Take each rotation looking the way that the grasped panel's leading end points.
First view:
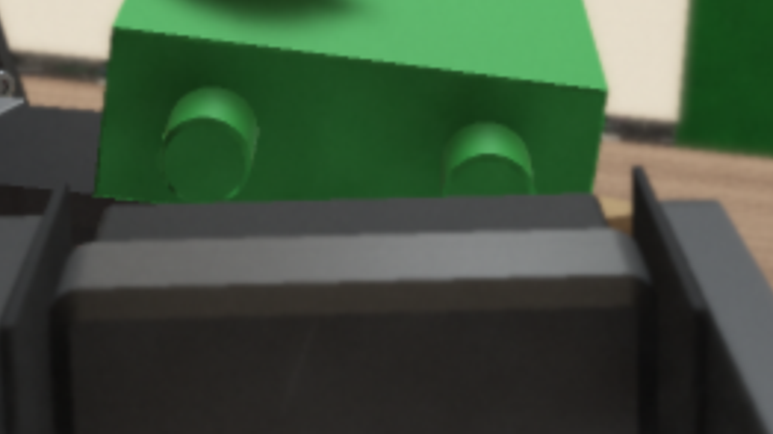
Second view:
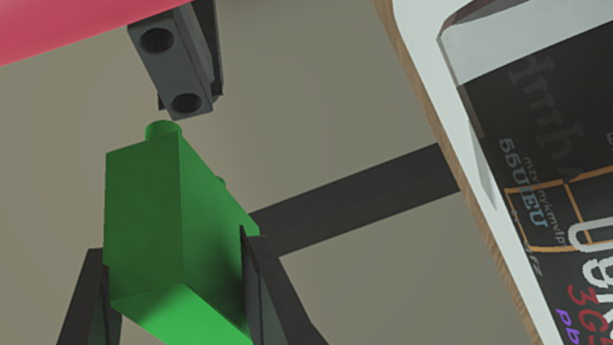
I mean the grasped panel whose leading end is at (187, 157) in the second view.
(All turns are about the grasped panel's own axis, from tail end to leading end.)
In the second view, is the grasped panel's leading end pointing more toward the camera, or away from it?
away
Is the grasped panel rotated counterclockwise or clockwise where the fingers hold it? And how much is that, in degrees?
counterclockwise, 23.7°
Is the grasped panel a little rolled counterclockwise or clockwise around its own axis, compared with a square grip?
counterclockwise
